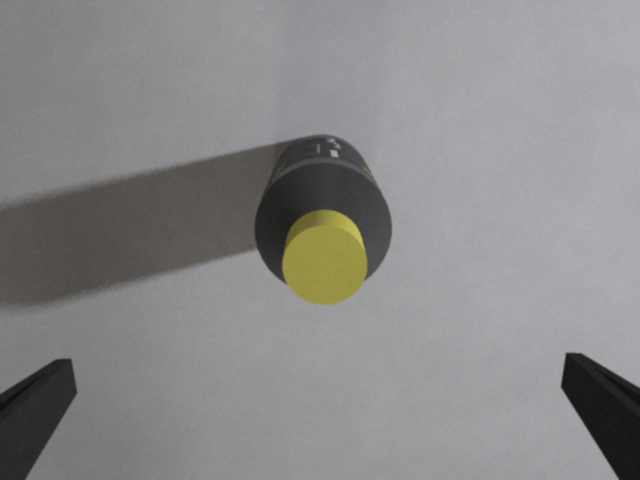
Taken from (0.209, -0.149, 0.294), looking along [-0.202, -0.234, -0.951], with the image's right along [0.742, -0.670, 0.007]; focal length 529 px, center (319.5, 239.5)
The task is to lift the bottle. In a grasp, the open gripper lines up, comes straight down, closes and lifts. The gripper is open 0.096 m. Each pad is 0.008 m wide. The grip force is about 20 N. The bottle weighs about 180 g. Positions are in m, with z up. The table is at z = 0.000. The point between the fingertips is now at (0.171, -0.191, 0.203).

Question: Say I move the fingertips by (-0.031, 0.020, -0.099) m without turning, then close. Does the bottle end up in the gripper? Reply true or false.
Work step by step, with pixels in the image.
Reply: Open fingertips: (94, 245) and (349, 243)
Their height above the table: 0.105 m
Way in: a finger hits the bottle at (354, 256).
Answer: false

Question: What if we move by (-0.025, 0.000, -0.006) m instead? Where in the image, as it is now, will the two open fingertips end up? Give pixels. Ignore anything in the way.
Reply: (11, 428) and (454, 422)

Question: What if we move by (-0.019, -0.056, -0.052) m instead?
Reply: (242, 434) and (540, 430)

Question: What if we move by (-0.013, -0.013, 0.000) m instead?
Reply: (85, 453) and (548, 447)

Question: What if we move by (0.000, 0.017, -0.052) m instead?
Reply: (106, 233) and (446, 230)

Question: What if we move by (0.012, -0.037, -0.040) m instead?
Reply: (267, 355) and (610, 351)
